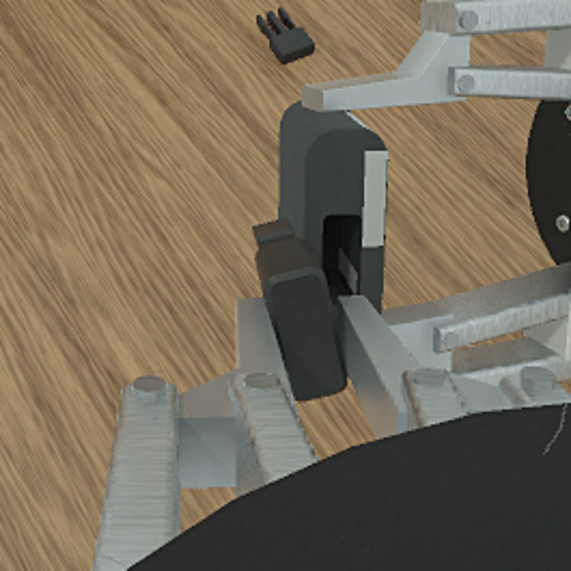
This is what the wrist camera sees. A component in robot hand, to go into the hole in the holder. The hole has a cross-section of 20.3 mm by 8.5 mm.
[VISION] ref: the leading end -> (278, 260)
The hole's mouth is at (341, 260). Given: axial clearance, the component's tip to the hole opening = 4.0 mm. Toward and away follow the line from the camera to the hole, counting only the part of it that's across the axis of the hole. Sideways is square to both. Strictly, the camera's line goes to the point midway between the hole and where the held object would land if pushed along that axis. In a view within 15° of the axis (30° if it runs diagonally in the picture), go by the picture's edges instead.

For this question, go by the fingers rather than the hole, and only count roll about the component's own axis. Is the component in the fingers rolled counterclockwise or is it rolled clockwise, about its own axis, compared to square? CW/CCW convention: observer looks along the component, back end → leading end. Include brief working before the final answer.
Across its leading end, its midline runs from (260, 265) to (295, 256)
Square in the fingers, that would run from (260, 261) to (296, 260)
So it's rolled about 13° counterclockwise
Answer: Counterclockwise
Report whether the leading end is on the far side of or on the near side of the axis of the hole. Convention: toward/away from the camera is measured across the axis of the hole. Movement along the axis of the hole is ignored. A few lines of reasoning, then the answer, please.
Leading end at (278, 260), hole at (341, 260)
Gap along the axis ≈ 4.0 mm
Pushed straight in, it lands at (275, 254)
Its miss has a component of 34.4 px to the near side
Scale that way ≈ 4.41 px/mm
Offset = 34.4 / 4.41 = 7.8 mm
Answer: Near side
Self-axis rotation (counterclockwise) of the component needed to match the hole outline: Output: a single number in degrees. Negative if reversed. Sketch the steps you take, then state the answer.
Across its leading end, its midline runs from (260, 265) to (295, 256)
Matched to the hole, that would run from (260, 261) to (296, 260)
So it's rolled about 13° counterclockwise
Answer: -13
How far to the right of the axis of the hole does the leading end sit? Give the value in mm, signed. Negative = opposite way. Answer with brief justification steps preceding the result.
Leading end at (278, 260), hole at (341, 260)
Gap along the axis ≈ 4.0 mm
Pushed straight in, it lands at (275, 254)
Its miss has a component of 55.9 px left
Scale that way ≈ 4.69 px/mm
Offset = 55.9 / 4.69 = 11.9 mm
Answer: -11.9
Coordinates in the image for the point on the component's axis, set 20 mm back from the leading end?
(292, 296)
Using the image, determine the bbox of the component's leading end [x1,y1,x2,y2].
[251, 217, 304, 303]
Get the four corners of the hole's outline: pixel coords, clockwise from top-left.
(323, 215), (362, 214), (359, 304), (320, 305)
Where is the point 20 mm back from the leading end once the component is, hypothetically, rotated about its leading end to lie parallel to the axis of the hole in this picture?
(293, 297)
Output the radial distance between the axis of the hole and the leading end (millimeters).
14.3
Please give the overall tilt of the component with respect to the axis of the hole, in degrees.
1
